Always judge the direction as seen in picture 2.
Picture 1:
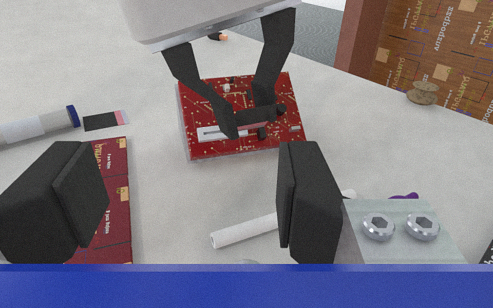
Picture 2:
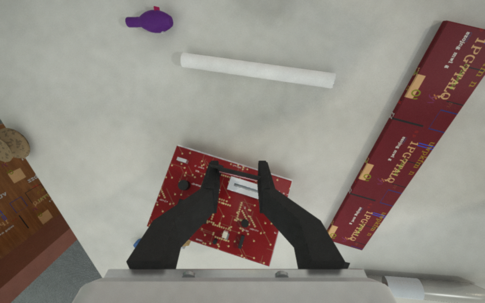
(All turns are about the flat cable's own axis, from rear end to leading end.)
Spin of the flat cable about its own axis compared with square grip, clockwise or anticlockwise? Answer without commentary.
clockwise
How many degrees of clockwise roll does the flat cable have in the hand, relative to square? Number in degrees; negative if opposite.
13
